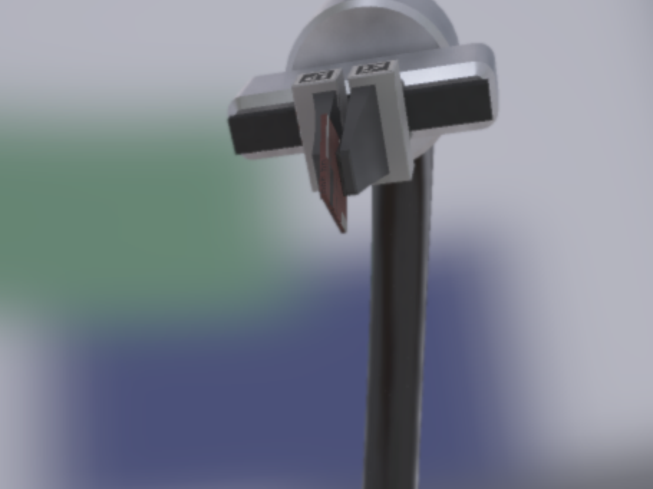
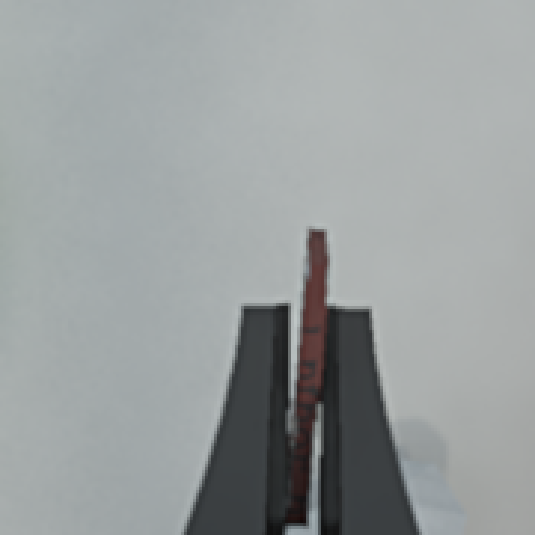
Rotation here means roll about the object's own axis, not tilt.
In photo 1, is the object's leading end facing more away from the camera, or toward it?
toward
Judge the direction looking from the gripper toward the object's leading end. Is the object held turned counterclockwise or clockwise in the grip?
clockwise
